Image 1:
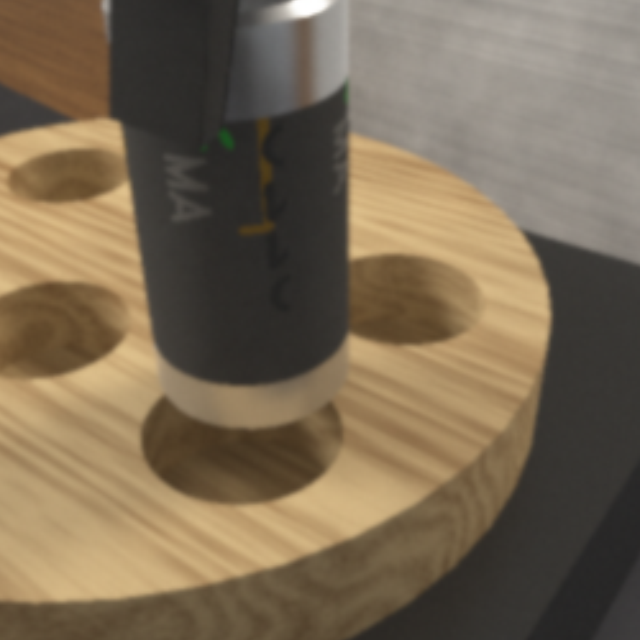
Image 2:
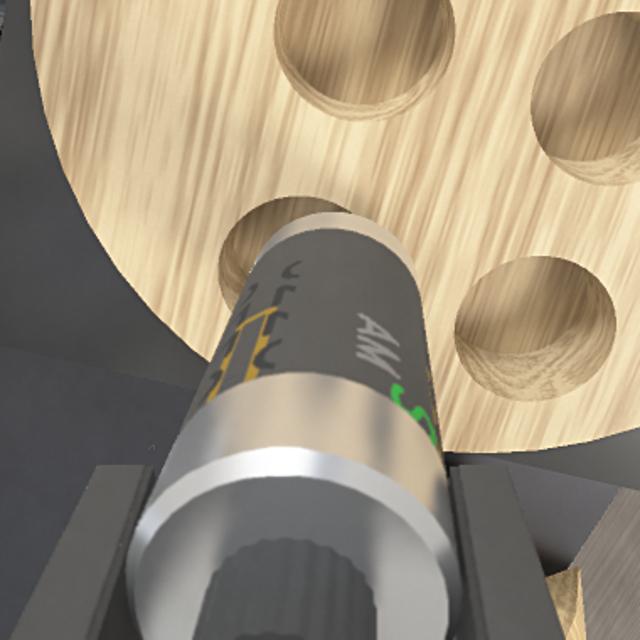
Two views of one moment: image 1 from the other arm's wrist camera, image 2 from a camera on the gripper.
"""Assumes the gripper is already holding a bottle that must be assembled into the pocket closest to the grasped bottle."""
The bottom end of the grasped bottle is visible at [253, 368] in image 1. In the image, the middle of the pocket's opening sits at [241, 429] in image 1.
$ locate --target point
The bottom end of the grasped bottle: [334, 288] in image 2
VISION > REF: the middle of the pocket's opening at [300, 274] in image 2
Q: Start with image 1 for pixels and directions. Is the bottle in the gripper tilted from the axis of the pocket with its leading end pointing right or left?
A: Right

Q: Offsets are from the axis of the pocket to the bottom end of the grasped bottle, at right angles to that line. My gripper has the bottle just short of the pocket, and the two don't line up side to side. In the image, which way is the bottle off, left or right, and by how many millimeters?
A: Right, 3.5 mm

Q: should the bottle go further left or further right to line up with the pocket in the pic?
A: further left

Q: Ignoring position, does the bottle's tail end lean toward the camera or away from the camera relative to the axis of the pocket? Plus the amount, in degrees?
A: Toward, 1°

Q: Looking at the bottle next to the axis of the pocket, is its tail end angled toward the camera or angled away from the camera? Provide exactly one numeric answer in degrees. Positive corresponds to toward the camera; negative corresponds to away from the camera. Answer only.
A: +1

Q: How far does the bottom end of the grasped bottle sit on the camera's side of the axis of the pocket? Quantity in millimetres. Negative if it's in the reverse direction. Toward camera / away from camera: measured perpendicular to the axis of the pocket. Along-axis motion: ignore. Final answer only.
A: -9.2
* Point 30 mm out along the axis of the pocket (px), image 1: [235, 322]
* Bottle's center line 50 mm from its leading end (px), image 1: [239, 176]
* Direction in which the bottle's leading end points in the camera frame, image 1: [0.07, 0.84, 0.53]
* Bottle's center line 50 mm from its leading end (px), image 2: [318, 409]
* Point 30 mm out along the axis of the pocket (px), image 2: [290, 331]
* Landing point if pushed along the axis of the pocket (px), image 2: [335, 271]
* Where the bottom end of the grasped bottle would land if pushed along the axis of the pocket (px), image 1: [255, 402]

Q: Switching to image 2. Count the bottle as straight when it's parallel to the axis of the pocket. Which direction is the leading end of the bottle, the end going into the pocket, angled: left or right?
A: right

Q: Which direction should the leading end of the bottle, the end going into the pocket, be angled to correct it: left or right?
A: left
